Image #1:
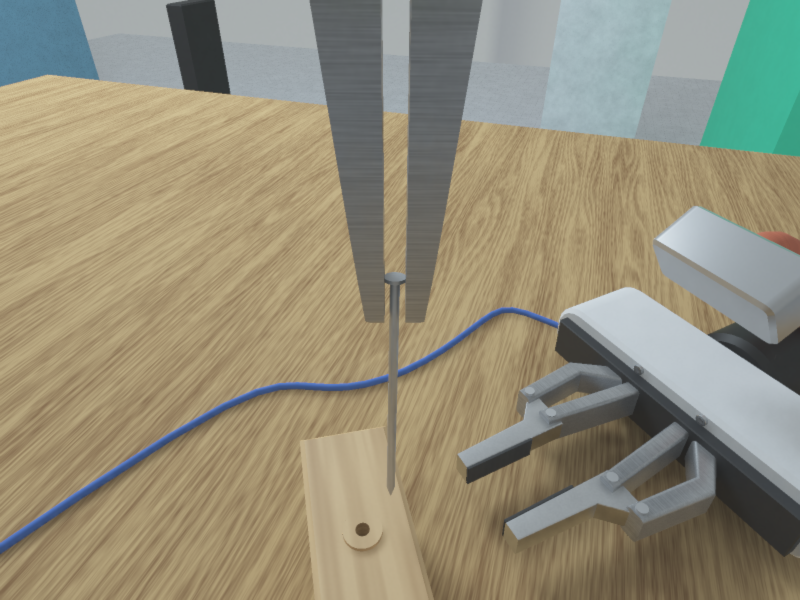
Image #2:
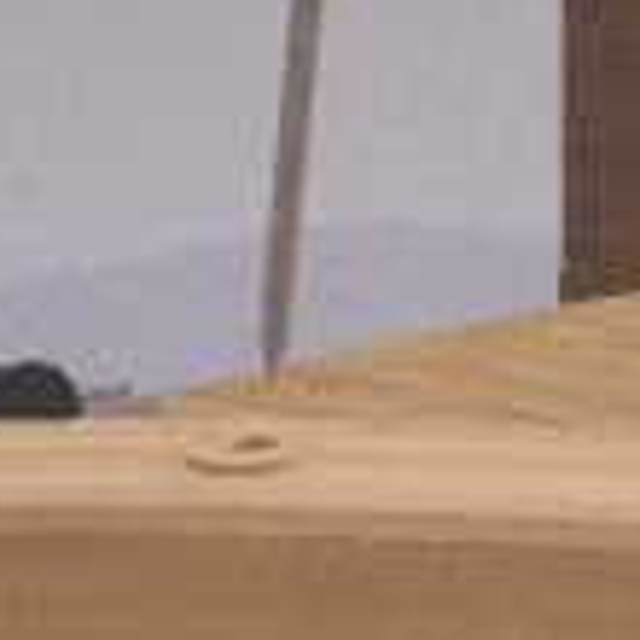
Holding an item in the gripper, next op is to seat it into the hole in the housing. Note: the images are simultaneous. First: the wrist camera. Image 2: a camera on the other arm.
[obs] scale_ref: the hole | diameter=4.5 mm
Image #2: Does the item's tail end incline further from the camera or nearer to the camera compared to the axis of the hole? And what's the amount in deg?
5° nearer
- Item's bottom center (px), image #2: [270, 386]
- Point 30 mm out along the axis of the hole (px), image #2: [237, 106]
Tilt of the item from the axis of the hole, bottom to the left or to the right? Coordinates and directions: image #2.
Left
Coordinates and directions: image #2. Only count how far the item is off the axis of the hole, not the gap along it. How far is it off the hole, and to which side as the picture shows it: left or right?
1.7 mm to the right
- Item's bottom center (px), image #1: [390, 495]
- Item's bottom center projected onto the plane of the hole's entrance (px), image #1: [390, 509]
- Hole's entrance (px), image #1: [362, 529]
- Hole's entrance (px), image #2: [253, 444]
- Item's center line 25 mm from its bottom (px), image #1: [391, 432]
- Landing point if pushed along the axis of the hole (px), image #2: [275, 474]
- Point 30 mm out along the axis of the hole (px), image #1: [358, 468]
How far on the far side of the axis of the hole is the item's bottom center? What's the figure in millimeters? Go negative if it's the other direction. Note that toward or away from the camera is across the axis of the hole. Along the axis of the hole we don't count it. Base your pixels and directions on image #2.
-10.8
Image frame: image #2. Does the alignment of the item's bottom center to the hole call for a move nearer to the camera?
No
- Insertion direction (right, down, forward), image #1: [-0.01, 0.81, 0.58]
